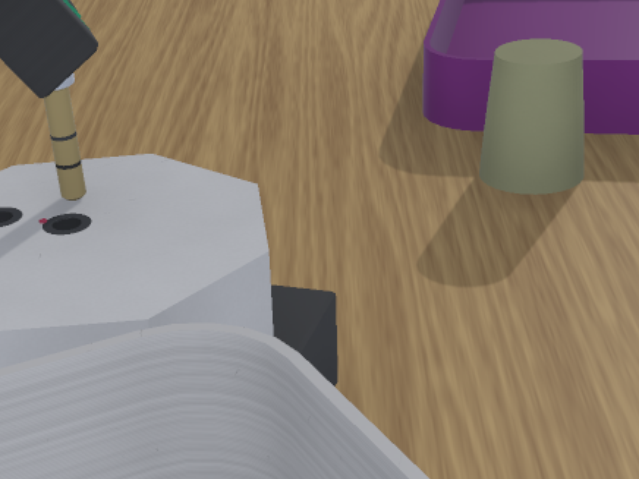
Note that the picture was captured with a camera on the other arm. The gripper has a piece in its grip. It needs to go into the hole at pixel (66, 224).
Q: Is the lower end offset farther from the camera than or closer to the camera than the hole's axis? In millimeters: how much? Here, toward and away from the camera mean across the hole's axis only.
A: 15.1 mm farther

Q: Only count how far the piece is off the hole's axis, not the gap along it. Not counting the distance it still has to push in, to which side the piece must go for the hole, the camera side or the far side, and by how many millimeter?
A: To the camera side, 15.1 mm.

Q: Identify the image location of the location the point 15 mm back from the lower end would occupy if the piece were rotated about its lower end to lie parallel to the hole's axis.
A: (66, 140)

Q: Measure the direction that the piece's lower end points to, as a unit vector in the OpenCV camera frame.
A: [0.13, 0.85, 0.52]

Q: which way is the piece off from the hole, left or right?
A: right

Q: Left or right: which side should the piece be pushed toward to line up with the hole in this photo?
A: left

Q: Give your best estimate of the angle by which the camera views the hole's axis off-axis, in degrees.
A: 66

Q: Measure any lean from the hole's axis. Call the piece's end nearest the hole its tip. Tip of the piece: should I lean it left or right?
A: Left.

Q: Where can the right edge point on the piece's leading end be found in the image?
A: (83, 195)

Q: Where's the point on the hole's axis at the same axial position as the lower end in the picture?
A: (66, 222)

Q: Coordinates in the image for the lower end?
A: (74, 196)

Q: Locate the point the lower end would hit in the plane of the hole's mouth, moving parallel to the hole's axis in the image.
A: (74, 197)
